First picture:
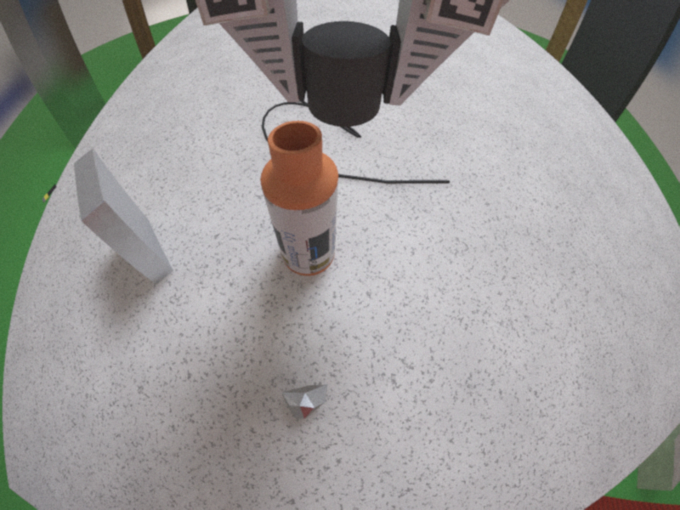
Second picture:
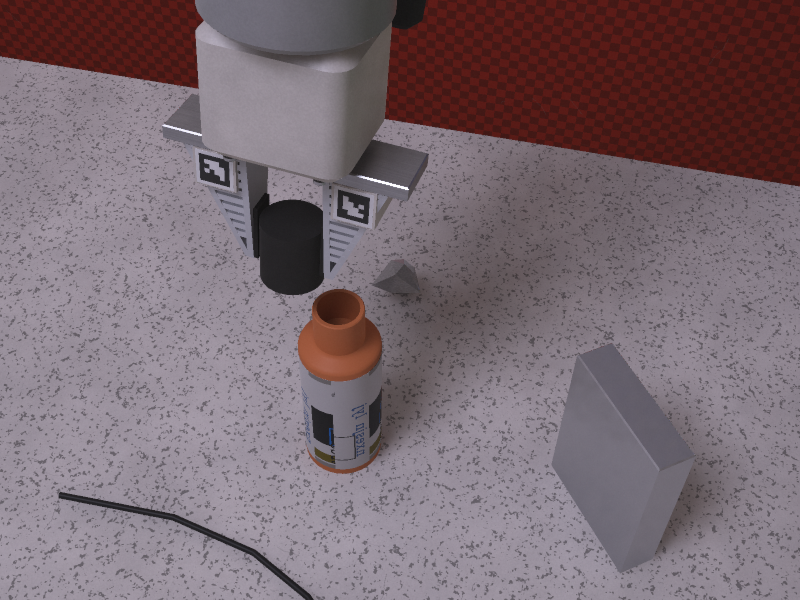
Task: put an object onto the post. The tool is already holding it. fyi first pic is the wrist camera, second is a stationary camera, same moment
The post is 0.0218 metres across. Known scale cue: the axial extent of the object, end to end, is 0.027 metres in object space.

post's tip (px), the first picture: (294, 135)
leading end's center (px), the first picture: (344, 103)
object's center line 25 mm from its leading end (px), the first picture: (346, 44)
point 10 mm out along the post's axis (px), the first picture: (292, 115)
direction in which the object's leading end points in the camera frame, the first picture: [-0.02, 0.33, 0.94]
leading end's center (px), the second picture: (292, 273)
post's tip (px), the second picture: (338, 308)
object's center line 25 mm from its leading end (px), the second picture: (293, 225)
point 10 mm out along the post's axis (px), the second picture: (337, 292)
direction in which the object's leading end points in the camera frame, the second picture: [-0.07, 0.73, 0.68]
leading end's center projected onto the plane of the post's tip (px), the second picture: (294, 298)
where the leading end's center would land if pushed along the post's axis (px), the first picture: (342, 134)
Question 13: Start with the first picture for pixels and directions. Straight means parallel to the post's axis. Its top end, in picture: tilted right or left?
left
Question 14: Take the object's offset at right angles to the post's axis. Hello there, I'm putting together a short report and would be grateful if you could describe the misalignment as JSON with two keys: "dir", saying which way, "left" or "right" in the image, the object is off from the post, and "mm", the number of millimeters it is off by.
{"dir": "right", "mm": 18.7}
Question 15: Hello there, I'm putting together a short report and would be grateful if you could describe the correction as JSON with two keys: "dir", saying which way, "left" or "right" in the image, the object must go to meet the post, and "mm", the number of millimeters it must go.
{"dir": "left", "mm": 18.7}
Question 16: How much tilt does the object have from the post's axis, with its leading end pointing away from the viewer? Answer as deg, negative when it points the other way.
7
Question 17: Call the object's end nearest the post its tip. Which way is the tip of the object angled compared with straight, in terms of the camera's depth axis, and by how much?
Away from the camera, 7°
